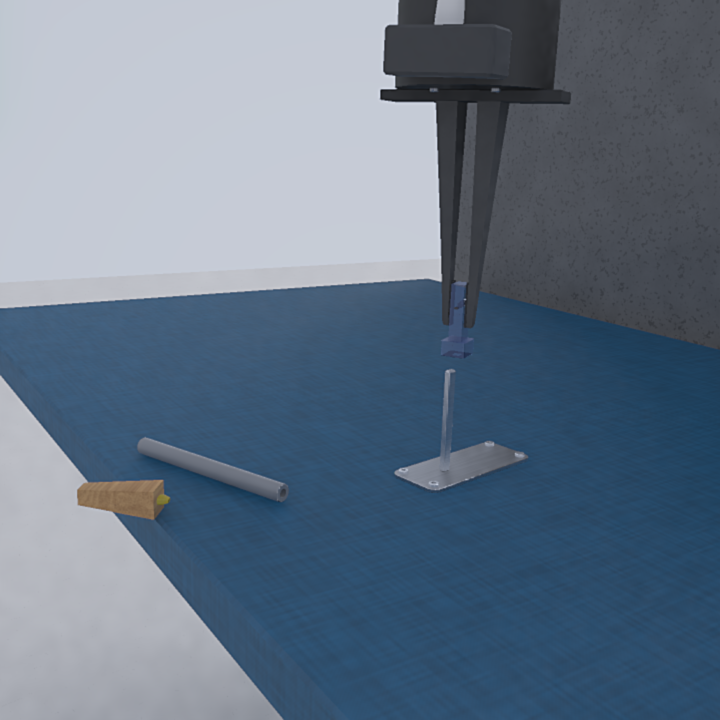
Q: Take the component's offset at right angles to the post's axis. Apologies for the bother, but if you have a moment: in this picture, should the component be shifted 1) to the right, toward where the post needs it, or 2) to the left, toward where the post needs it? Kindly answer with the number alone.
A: 2
